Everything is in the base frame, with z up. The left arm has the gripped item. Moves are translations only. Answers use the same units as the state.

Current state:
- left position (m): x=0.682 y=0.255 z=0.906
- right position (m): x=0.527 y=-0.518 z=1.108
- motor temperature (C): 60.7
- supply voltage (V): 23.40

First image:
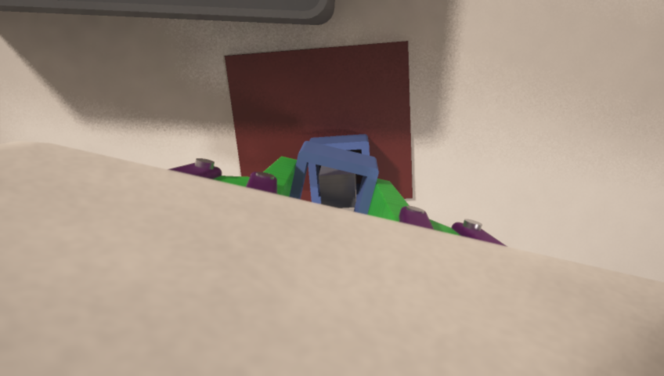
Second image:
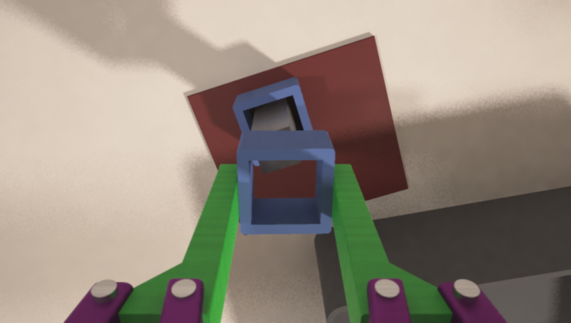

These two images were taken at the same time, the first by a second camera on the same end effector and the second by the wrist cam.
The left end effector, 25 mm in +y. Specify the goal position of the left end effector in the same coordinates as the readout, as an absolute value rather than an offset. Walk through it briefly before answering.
Now at x=0.682 y=0.255 z=0.906
Move by x=0.000 y=0.025 z=0.000
x: 0.682 + 0.000 = 0.682
y: 0.255 + 0.025 = 0.280
z: 0.906 + 0.000 = 0.906
Answer: x=0.682 y=0.280 z=0.906
